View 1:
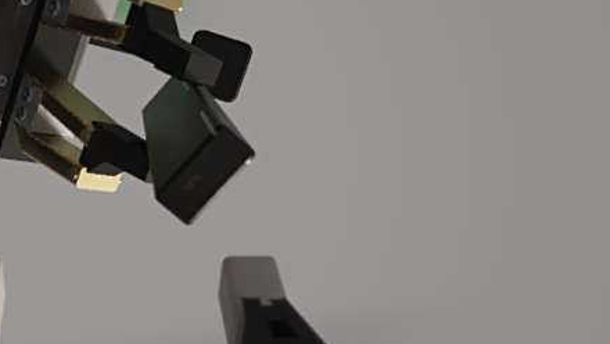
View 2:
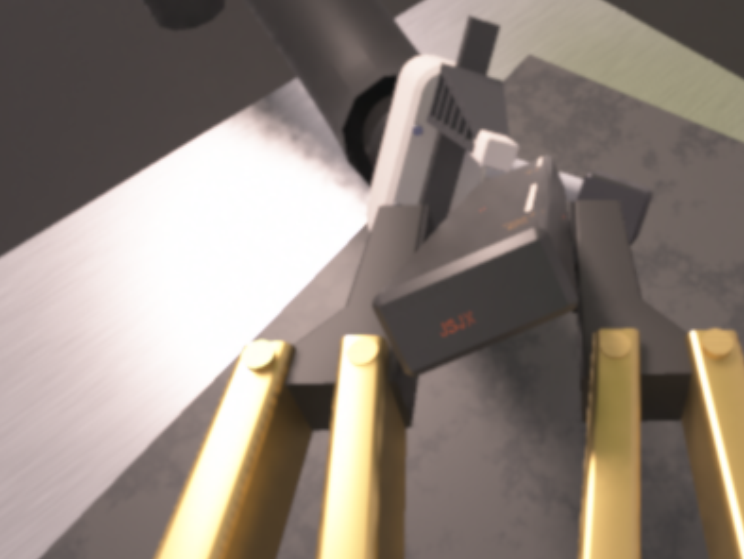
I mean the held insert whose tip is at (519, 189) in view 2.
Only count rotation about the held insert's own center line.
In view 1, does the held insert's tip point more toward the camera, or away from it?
toward
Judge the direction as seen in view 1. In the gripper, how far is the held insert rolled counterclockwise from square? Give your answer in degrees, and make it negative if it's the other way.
-22
